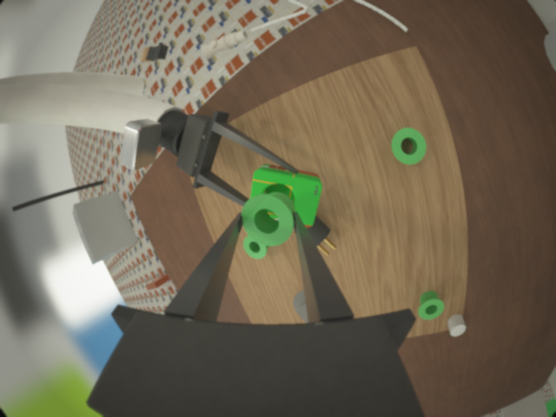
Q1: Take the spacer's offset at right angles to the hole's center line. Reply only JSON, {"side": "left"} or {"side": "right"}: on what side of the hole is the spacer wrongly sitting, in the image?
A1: {"side": "right"}
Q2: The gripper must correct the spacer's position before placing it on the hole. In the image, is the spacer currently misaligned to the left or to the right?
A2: To the right
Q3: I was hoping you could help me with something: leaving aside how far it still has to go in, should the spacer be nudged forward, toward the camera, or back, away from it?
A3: back
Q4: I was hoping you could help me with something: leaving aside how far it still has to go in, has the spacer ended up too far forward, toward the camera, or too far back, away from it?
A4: forward
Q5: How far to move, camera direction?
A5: 2.5 mm away from the camera.
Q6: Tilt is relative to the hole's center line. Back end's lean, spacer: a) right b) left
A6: b
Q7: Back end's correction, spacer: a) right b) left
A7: a
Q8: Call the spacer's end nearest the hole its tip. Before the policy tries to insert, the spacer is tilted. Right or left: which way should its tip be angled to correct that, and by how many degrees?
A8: Left, 11 degrees
